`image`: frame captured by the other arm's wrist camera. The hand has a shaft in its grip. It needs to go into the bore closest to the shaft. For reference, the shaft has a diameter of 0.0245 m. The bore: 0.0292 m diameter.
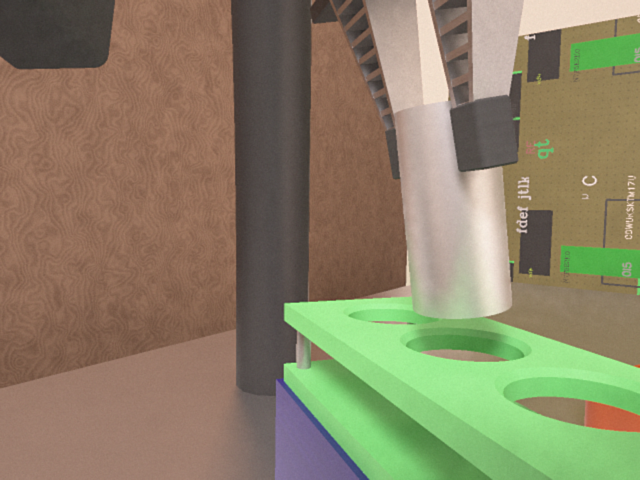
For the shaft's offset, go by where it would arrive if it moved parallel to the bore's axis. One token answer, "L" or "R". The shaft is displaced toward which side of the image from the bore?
L
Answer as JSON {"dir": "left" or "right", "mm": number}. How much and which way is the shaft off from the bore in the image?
{"dir": "left", "mm": 0.9}
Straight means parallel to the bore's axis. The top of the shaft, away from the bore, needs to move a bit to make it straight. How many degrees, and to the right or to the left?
6° to the right
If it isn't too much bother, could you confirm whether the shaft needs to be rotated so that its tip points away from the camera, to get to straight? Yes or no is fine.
No
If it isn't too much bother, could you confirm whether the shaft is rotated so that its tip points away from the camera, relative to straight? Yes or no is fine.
Yes
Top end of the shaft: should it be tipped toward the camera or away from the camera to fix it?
away
